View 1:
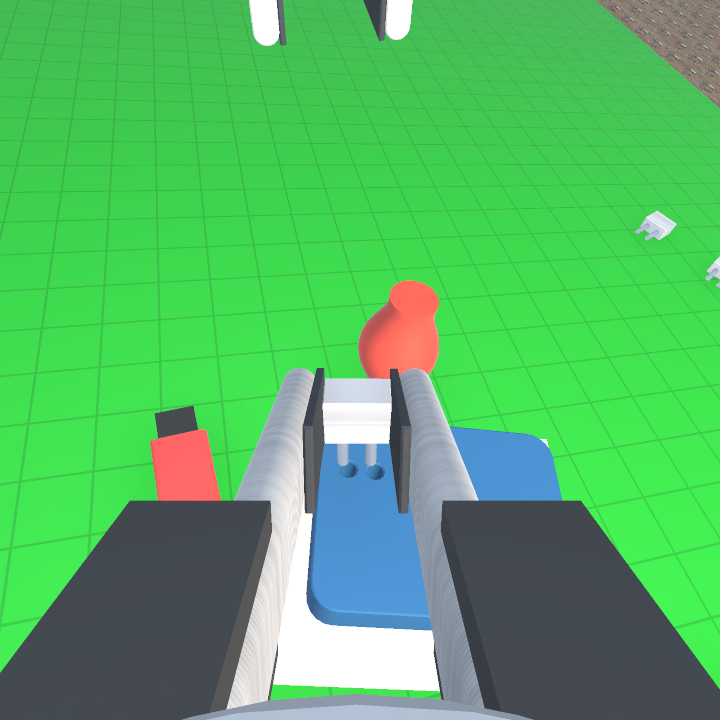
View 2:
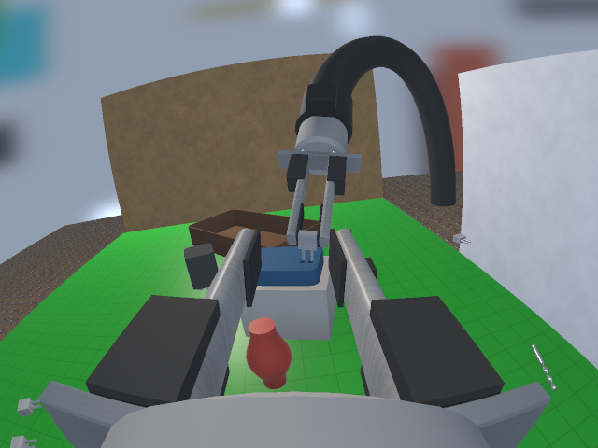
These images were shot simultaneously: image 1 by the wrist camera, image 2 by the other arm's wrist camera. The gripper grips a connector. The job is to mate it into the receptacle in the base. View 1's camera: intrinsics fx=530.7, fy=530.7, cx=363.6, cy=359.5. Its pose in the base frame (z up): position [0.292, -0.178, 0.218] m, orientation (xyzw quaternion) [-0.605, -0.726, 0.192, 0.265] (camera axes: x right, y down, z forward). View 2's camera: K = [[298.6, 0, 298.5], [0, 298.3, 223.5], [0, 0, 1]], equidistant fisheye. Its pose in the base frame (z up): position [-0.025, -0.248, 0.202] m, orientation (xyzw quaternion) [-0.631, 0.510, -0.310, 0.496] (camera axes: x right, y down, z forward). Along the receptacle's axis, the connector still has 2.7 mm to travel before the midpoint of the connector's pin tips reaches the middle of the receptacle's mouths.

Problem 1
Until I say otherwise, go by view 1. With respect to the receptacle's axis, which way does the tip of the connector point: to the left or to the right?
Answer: Right
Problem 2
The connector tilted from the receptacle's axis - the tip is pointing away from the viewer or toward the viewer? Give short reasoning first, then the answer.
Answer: Tip at x=356, y=461
30 mm back along its center line: x=357, y=390
If it were straight, that would be at x=374, y=406
The difference has a component of 11.2 px away from the viewer
At about 3.34 px/mm, that's 11.2 / 3.34 = 3.4 mm
Its top leans asin(3.4 / 30) = 7° that way, so its tip points toward the viewer
So: Toward
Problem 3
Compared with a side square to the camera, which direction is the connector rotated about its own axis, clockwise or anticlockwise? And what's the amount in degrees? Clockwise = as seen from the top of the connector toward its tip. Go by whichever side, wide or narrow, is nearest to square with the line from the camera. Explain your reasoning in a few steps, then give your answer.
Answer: Across its tip, its midline runs from x=337, y=461 to x=375, y=461
Square to the camera, that would run from x=337, y=461 to x=375, y=461
So it's rolled about 0°
So: 0°
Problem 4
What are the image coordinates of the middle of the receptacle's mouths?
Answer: x=362, y=469
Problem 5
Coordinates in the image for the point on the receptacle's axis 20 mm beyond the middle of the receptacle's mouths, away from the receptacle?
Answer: x=373, y=436
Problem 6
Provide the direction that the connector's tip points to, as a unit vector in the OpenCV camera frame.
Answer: [-0.01, 0.72, 0.69]
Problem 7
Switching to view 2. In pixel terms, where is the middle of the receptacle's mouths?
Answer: x=306, y=261
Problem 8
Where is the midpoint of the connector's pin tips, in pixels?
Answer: x=307, y=259
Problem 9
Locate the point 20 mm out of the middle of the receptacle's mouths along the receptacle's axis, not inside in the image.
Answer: x=303, y=242
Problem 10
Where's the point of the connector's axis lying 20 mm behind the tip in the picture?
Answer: x=308, y=242
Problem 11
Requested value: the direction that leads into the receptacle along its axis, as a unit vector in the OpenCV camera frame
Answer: [0.12, 0.94, 0.32]
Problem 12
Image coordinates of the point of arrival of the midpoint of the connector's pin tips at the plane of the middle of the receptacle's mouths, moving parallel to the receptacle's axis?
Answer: x=308, y=262
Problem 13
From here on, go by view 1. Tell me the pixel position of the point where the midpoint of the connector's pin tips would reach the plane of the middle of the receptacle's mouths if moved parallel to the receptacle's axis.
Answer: x=355, y=465
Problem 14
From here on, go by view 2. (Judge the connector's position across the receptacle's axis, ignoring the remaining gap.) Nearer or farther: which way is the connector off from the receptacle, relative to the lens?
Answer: Nearer
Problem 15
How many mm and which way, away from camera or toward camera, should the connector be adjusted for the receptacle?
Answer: 1.5 mm away from the camera.
